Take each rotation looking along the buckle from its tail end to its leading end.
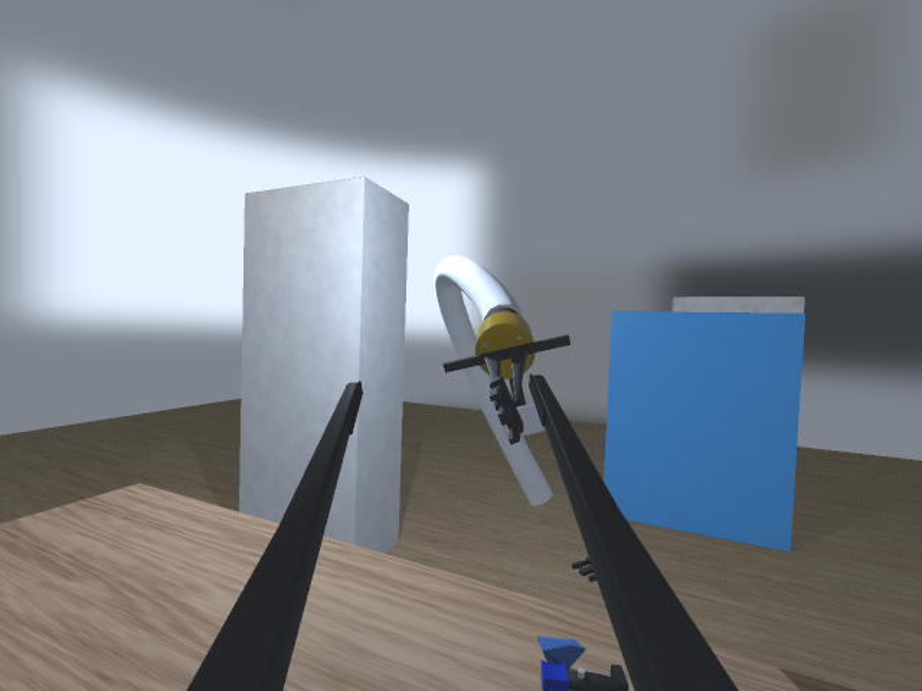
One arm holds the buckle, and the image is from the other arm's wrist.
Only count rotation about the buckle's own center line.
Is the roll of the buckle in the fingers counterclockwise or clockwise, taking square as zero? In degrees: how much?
Clockwise, 11°
